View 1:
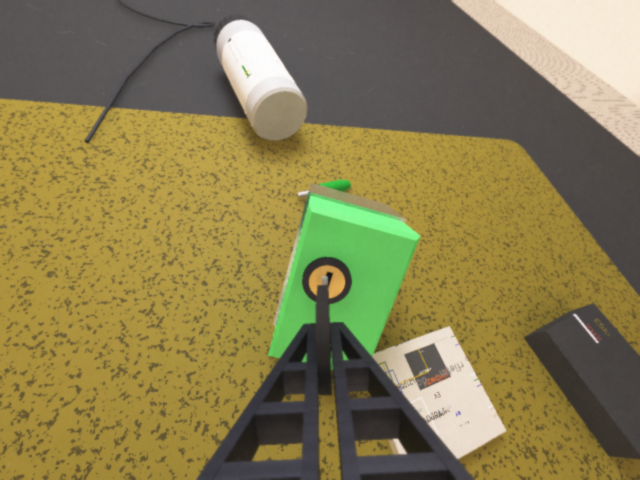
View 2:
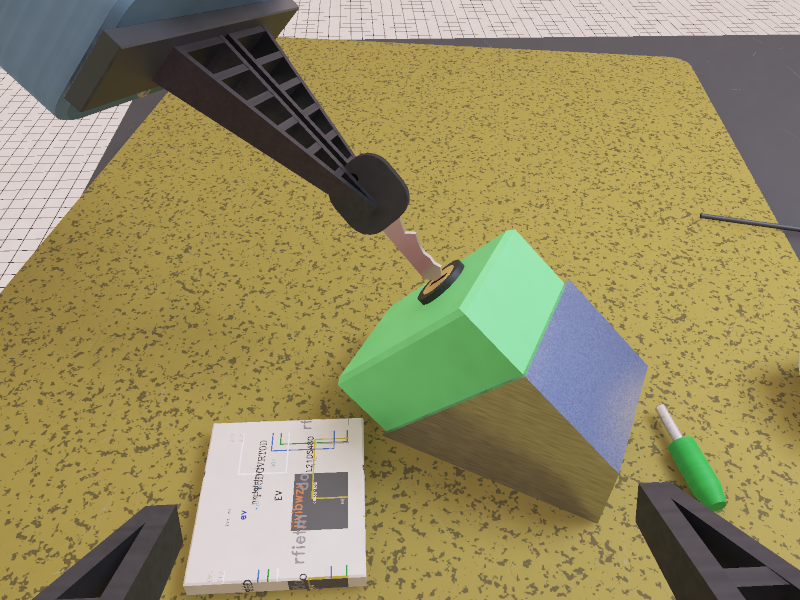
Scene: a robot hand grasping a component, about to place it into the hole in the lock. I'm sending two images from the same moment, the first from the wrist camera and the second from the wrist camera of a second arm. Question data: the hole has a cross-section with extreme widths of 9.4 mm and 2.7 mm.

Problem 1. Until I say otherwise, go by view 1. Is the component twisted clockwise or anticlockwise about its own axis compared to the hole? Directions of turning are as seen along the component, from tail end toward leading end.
Anticlockwise

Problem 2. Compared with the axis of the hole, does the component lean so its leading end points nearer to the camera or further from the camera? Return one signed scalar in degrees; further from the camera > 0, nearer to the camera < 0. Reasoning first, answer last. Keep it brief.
If it were straight, the component would be seen about 26° from end-on
It's seen about 23° from end-on
Its tail end leans 26 - 23 = 3° nearer to the camera, so its leading end points further from the camera
=> 3

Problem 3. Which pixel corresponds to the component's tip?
(325, 281)

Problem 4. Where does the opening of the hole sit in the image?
(326, 282)

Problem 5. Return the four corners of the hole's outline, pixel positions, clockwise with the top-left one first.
(327, 271), (333, 272), (326, 292), (320, 291)

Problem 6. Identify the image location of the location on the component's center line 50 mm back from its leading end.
(323, 363)

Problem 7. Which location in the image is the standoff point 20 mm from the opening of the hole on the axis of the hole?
(328, 307)

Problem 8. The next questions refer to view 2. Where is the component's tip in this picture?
(439, 277)

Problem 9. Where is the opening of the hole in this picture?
(438, 279)

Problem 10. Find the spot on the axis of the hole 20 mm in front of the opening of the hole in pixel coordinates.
(399, 239)

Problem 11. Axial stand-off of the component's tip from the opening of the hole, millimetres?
0.2 mm

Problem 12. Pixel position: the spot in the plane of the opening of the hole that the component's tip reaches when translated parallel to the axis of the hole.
(439, 278)

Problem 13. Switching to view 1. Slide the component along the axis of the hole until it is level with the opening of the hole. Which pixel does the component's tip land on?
(325, 281)

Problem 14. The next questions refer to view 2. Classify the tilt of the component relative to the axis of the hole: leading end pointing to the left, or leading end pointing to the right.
Left

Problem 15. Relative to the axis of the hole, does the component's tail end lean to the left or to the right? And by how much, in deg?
Right, 3°
